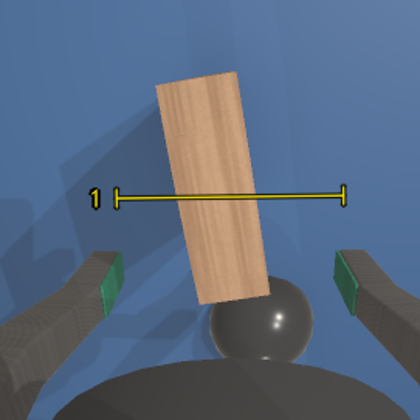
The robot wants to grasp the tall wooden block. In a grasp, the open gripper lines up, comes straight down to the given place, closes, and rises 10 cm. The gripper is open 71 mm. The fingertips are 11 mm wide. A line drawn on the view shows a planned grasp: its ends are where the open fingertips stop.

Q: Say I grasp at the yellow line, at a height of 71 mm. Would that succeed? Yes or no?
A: Yes
